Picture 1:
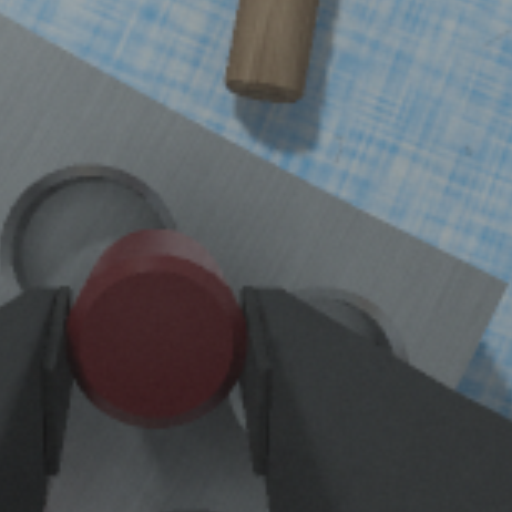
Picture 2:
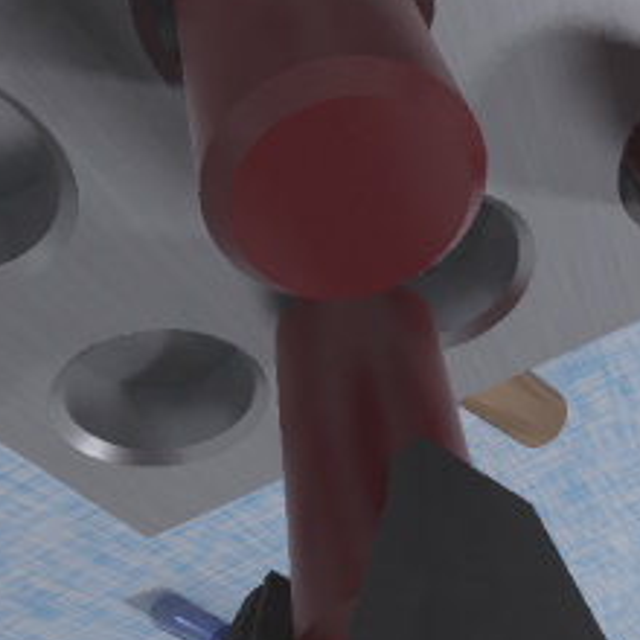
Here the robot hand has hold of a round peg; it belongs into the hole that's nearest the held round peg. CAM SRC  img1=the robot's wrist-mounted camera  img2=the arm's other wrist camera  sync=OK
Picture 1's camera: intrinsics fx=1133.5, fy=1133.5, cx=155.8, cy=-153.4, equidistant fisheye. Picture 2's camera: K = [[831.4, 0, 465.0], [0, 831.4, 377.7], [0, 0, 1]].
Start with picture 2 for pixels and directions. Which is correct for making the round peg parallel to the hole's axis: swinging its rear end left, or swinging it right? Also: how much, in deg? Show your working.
Tip at (355, 330)
30 mm back along its center line: (381, 491)
If it were straight, that would be at (400, 495)
The difference has a component of 16.3 px left
At about 7.96 px/mm, that's 16.3 / 7.96 = 2.0 mm
Its rear end leans asin(2.0 / 30) = 4° that way, so its tip points right
=> 4° right
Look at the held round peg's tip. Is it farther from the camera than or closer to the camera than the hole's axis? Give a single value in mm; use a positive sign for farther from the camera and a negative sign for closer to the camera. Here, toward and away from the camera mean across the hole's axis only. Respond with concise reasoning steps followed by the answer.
Tip at (355, 330), hole at (434, 280)
Gap along the axis ≈ 3.2 mm
Pushed straight in, it lands at (351, 315)
Its miss has a component of 8.3 px farther from the camera
Scale that way ≈ 4.71 px/mm
Offset = 8.3 / 4.71 = 1.8 mm
=> 1.8
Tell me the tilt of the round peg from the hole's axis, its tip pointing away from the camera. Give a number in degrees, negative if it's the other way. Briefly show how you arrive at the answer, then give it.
If it were straight, the round peg would be seen about 46° from end-on
It's seen about 43° from end-on
Its rear end leans 46 - 43 = 3° closer to the camera, so its tip points farther from the camera
=> 3
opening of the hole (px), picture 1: (89, 253)
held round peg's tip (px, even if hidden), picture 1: (156, 294)
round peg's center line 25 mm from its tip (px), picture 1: (156, 315)
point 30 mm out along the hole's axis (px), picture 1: (75, 253)
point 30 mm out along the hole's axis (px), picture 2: (493, 434)
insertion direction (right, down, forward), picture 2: [-0.28, -0.73, 0.62]
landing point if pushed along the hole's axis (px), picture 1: (156, 294)
